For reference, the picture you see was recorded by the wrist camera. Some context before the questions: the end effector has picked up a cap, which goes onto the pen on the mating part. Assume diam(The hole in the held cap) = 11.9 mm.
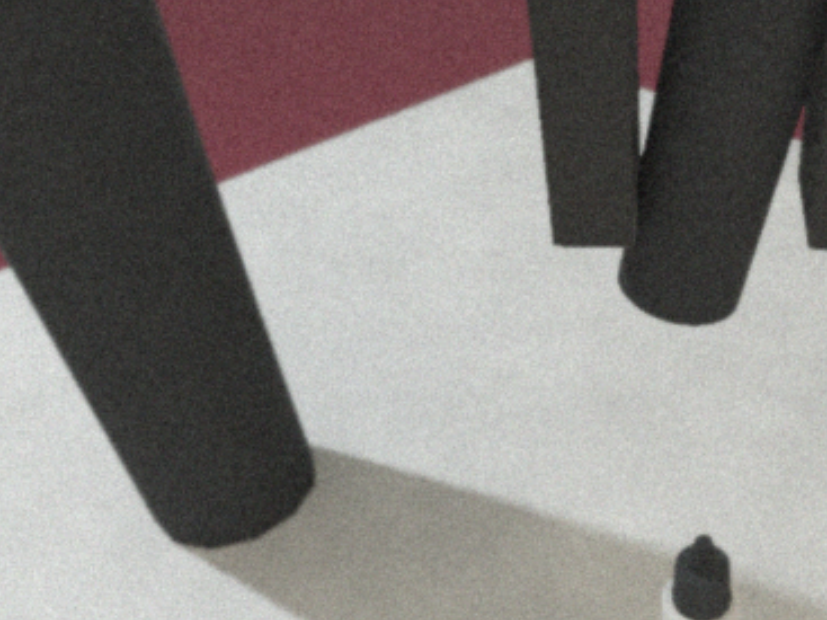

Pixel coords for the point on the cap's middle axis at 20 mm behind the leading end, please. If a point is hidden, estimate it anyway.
(716, 142)
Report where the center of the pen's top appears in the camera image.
(703, 541)
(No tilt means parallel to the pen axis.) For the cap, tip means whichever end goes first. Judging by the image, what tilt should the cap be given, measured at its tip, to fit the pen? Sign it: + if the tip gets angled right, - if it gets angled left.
12°
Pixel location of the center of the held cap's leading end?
(678, 287)
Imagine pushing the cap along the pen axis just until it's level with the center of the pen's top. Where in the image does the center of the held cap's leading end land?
(675, 561)
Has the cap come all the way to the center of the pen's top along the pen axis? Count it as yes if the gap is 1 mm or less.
no
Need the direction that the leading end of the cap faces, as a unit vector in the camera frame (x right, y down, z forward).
[-0.18, 0.72, 0.67]
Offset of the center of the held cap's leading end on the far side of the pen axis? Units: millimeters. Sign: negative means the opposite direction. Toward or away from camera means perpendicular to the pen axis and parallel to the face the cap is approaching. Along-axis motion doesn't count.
-4.5
